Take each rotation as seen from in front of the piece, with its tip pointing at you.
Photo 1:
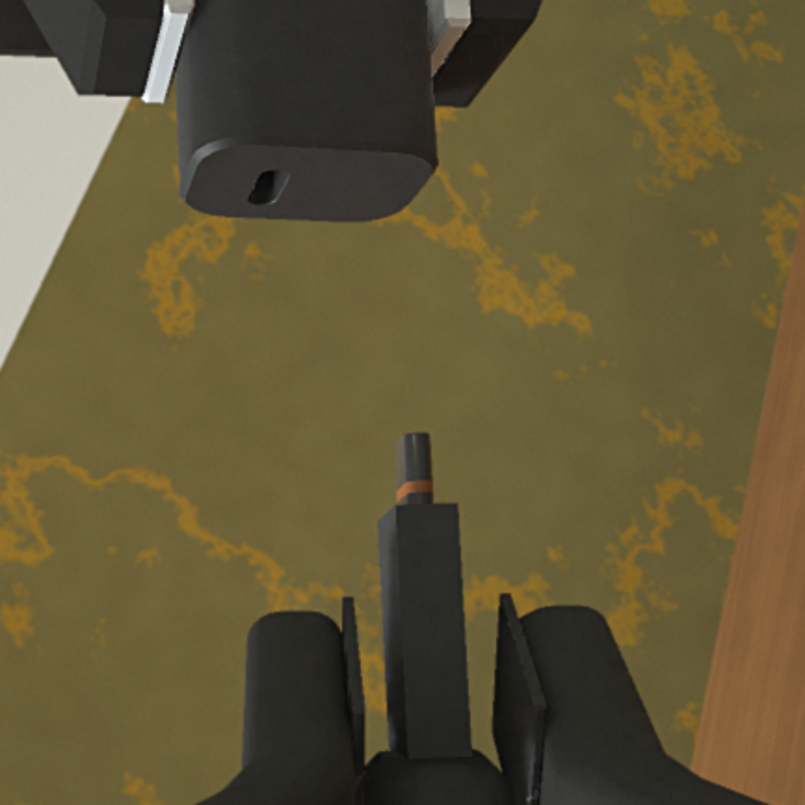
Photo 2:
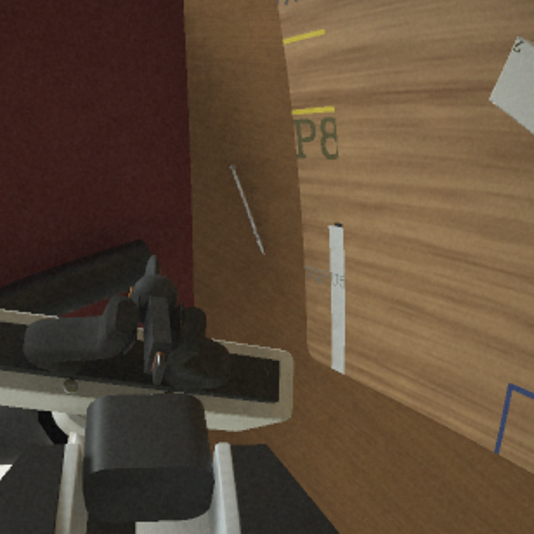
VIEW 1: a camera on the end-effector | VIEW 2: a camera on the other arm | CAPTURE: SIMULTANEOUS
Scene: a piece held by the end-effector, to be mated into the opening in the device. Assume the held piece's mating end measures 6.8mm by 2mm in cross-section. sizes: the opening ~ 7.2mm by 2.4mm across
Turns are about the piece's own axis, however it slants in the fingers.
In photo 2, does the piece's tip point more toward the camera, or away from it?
toward
